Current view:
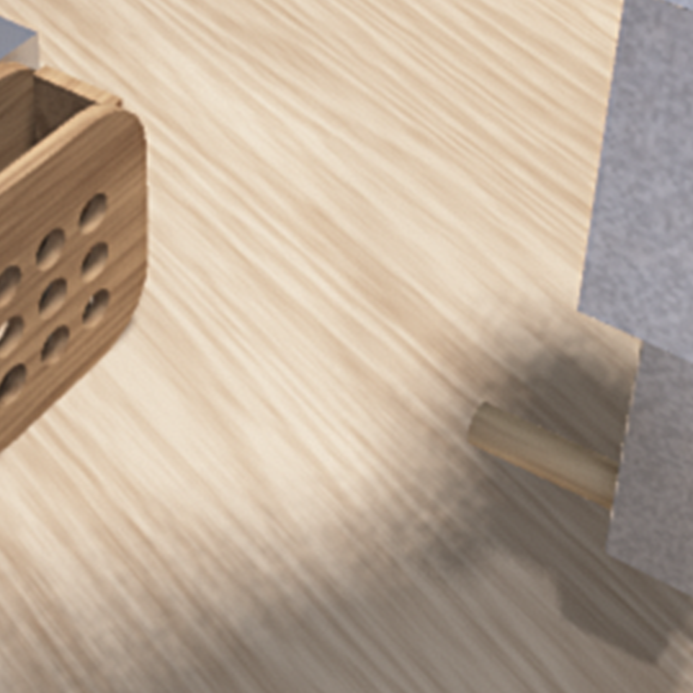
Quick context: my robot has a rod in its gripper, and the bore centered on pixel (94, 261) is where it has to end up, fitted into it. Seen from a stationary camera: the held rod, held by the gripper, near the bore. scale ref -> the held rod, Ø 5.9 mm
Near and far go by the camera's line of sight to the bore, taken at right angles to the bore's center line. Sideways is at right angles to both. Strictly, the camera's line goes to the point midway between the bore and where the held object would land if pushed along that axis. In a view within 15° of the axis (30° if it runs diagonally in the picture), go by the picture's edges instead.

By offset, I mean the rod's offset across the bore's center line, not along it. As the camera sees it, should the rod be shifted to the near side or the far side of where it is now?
the far side
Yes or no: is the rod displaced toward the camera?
Yes
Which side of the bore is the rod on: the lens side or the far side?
the lens side
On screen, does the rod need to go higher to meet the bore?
No
